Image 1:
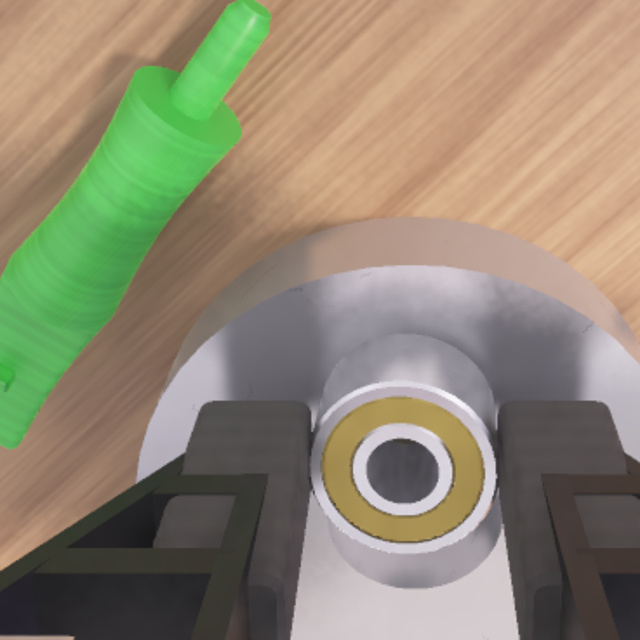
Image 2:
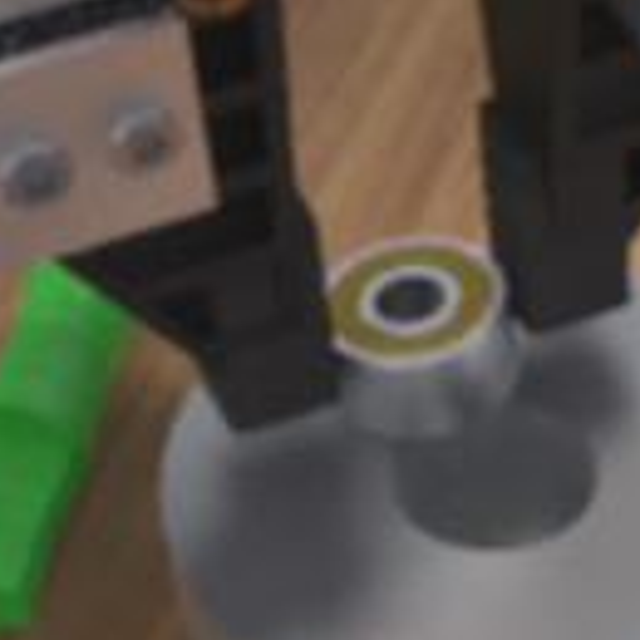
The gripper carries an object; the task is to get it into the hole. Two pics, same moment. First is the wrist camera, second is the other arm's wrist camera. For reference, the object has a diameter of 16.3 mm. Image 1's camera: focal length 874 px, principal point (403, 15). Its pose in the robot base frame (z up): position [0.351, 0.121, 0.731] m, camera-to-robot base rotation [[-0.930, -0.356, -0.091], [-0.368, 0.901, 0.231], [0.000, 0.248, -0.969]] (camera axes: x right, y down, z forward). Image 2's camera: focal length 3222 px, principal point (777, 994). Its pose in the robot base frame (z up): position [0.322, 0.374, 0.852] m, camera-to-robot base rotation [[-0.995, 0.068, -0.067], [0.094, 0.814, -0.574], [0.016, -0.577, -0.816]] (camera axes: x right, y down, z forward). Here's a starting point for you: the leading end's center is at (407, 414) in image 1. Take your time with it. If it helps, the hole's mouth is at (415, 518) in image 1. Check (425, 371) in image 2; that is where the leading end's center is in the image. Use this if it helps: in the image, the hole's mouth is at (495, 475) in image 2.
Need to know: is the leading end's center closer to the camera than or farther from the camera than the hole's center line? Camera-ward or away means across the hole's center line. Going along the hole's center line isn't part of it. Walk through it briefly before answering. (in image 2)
Image 2: leading end at (425, 371), hole at (495, 475)
Image 1: leading end at (407, 414), hole at (415, 518)
Let g be the gap along the axis, d the offset away from image 2's camera, and s the offset to the right in image 2
s ≈ -5.0 mm
In image 2 it looks 9.0 mm out along the axis: 0.7 g + 0.71 d + 0.01 s = 9.0
In image 1 it looks -8.4 mm out along the axis: 0.7 g - 0.67 d + 0.26 s = -8.4
Solving: g = 1.1 mm, d = 11.7 mm
Answer: Farther

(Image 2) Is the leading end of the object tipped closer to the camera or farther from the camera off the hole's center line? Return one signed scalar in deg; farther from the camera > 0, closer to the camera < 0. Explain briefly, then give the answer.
If it were straight, the object would be seen about 46° from end-on
It's seen about 50° from end-on
Its back end leans 50 - 46 = 4° farther from the camera, so its leading end points closer to the camera
Answer: -4

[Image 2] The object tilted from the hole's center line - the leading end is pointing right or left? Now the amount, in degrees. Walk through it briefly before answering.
Leading end at (425, 371)
10 mm back along its center line: (405, 277)
If it were straight, that would be at (416, 281)
The difference has a component of 10.8 px left
At about 12.33 px/mm, that's 10.8 / 12.33 = 0.9 mm
Its back end leans asin(0.9 / 10) = 5° that way, so its leading end points right
Answer: Right, 5 degrees
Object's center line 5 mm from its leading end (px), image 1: (404, 449)
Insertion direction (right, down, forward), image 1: [0.00, -0.25, 0.97]
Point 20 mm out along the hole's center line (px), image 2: (481, 292)
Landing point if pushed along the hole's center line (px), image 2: (426, 380)
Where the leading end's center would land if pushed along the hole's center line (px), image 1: (407, 406)
